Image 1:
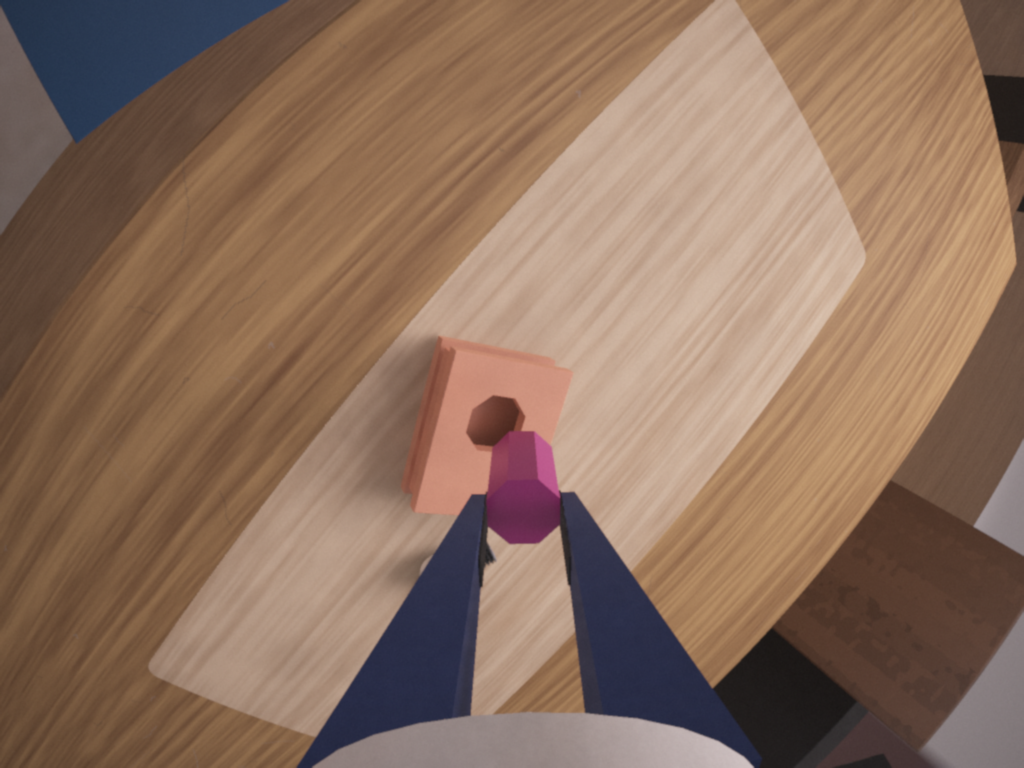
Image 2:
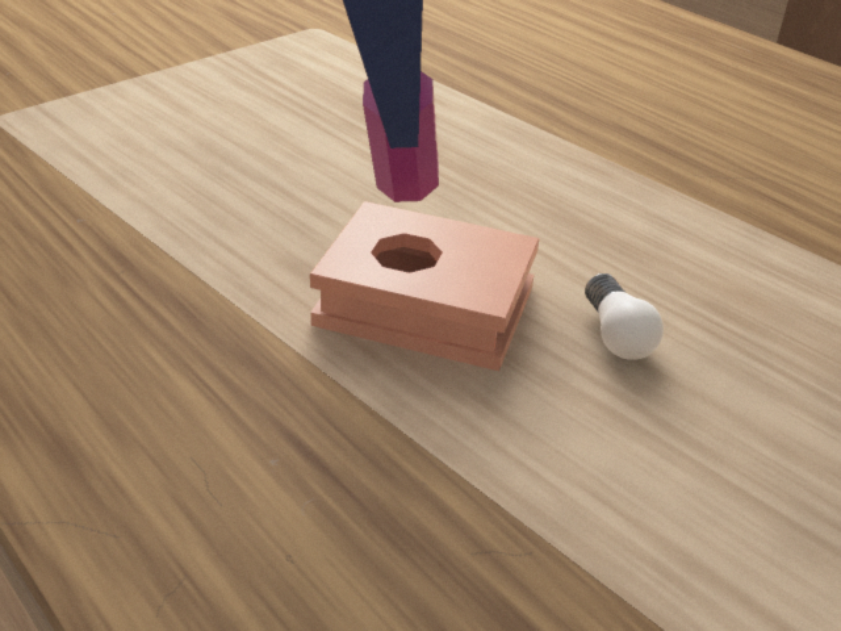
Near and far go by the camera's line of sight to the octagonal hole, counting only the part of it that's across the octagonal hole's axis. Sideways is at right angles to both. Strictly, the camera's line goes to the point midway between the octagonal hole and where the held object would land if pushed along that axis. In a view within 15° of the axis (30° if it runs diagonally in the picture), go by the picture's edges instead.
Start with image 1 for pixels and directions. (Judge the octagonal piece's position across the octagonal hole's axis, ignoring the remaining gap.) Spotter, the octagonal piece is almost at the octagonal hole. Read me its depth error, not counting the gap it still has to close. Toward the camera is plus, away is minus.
+3.0 mm
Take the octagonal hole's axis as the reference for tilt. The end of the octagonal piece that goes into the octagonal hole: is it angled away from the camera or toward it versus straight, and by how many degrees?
Away from the camera, 20°
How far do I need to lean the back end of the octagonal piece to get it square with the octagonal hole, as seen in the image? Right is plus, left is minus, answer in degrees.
14°
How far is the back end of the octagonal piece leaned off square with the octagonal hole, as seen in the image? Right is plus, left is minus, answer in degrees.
-14°
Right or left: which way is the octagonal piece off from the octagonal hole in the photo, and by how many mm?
Left, 2.2 mm
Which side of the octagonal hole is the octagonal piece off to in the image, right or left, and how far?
Left, 2.2 mm
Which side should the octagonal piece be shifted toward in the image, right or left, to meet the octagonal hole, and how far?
Right, 2.2 mm
